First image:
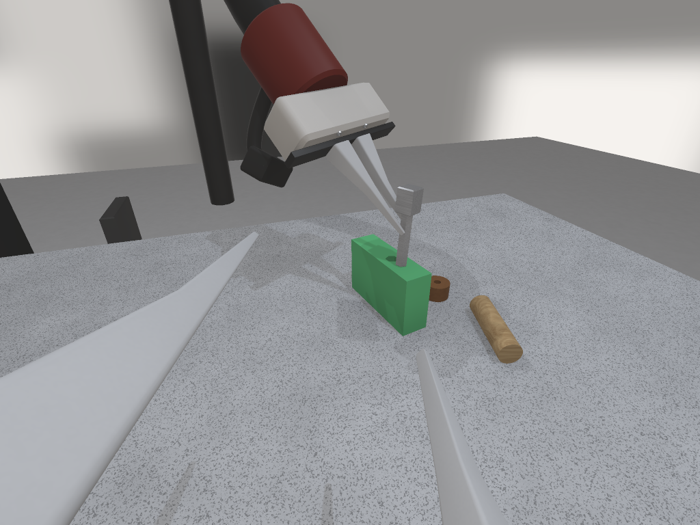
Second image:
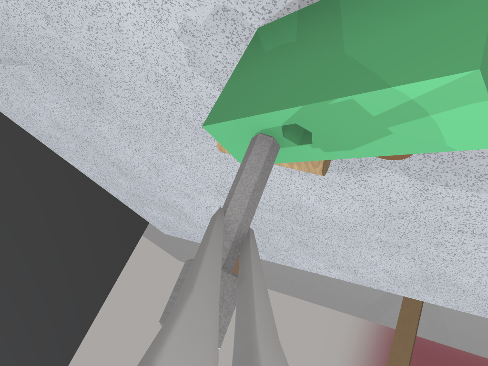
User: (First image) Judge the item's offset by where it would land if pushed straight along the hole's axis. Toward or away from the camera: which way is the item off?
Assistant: Toward the camera

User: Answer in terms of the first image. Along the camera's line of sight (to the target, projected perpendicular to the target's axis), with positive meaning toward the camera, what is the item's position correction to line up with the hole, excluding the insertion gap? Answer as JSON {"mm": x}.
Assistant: {"mm": -11.1}

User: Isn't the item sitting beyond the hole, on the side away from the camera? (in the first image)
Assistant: No

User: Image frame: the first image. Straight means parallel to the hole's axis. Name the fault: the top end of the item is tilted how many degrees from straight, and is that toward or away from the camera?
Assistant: 2 degrees away from the camera

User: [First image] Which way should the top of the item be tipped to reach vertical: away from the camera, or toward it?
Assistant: toward

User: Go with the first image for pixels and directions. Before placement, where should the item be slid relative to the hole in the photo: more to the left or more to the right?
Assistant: It should be slid more to the left.

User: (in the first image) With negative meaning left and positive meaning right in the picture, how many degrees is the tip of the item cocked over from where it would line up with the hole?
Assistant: -3°

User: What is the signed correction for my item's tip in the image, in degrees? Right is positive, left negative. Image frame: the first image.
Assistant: 3°

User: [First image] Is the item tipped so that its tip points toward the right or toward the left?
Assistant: Its tip points toward the left.

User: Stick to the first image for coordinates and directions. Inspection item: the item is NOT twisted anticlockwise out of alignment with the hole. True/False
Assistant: False

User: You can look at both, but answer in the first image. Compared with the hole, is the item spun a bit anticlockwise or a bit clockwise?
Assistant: anticlockwise
